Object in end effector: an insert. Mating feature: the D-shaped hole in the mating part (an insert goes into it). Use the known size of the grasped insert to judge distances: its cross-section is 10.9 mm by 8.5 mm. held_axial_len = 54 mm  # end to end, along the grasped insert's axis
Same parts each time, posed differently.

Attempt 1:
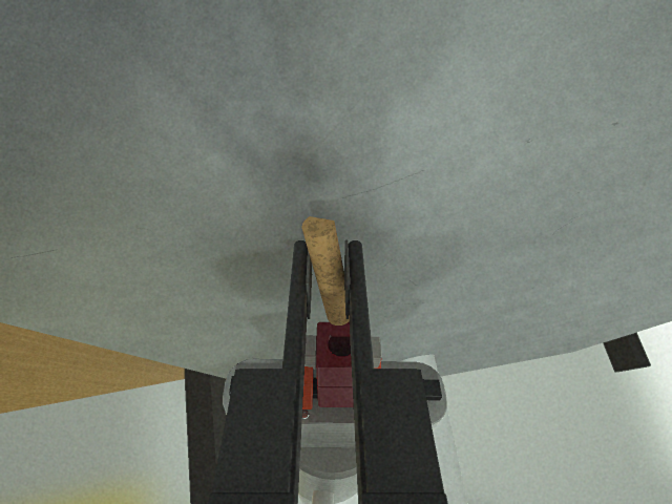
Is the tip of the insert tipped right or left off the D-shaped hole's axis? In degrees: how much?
Right, 9°
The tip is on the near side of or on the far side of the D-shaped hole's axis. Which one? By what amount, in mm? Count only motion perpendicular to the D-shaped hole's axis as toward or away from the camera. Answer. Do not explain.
Far side, 3.5 mm
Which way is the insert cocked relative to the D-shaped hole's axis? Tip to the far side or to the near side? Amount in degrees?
0°
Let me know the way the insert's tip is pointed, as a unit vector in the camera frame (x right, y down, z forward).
[0.15, 0.65, 0.75]

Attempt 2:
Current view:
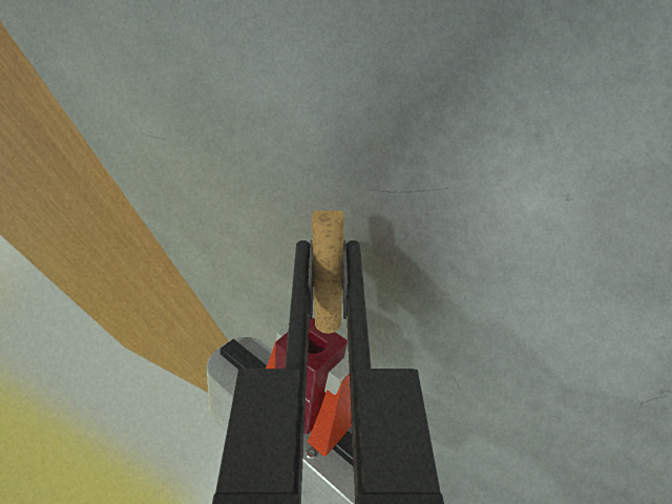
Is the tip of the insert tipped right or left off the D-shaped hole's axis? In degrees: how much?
Right, 6°
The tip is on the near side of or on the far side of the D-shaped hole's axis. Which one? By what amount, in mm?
Far side, 0.8 mm
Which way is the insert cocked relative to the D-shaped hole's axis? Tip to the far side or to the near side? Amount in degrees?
Far side, 4°
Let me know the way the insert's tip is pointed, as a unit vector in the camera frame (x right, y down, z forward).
[0.00, 0.76, 0.65]

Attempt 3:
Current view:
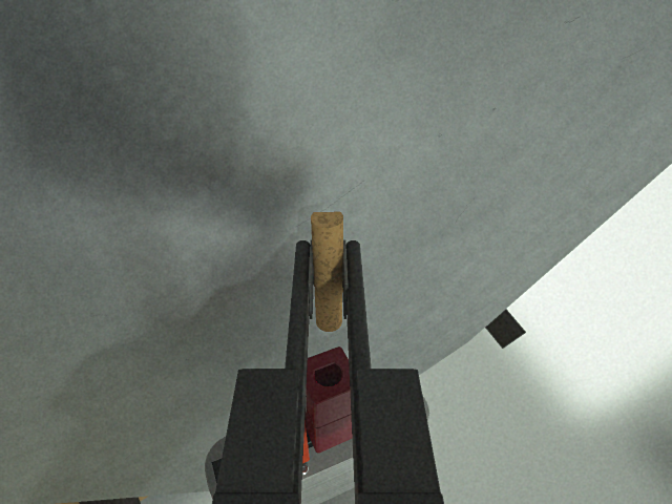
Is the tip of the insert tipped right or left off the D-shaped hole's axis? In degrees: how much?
0°
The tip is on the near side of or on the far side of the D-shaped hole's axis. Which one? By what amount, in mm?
Far side, 8.4 mm
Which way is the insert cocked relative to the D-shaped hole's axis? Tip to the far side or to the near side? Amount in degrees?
0°
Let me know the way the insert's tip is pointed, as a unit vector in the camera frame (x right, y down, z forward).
[0.01, 0.74, 0.67]
